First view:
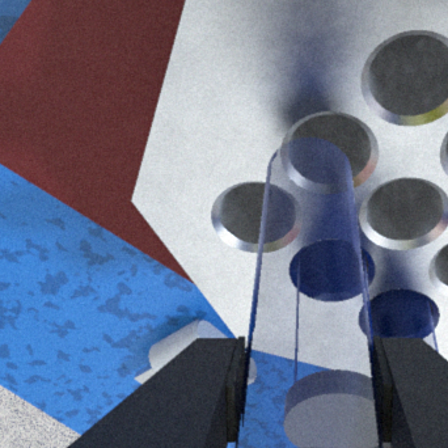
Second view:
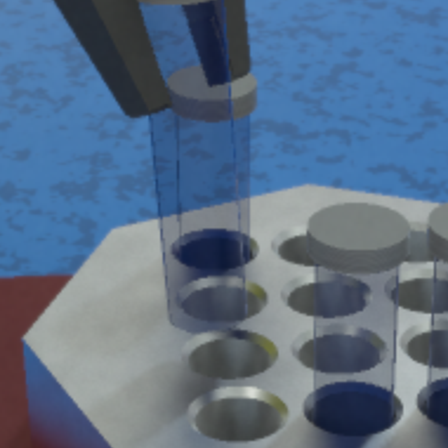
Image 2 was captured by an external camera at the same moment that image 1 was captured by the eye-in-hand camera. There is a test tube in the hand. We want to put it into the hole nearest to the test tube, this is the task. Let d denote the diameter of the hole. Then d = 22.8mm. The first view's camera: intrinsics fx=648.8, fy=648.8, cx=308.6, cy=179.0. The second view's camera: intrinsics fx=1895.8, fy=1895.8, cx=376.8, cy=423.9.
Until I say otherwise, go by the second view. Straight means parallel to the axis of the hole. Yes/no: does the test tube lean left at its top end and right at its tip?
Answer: yes
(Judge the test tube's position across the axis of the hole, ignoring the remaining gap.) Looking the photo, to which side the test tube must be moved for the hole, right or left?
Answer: Right
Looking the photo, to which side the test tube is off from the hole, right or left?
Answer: Left
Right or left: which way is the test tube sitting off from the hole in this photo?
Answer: left
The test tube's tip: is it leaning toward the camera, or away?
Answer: toward
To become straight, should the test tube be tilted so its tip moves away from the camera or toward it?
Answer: It should be tilted so its tip moves away from the camera.
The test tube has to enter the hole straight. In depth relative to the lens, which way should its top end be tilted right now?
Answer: Toward the lens
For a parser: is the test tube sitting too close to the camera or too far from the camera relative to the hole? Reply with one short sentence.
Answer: It is too close to the camera.
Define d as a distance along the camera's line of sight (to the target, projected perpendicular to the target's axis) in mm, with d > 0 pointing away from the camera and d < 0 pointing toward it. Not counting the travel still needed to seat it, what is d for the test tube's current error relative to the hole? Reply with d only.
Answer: -2.2
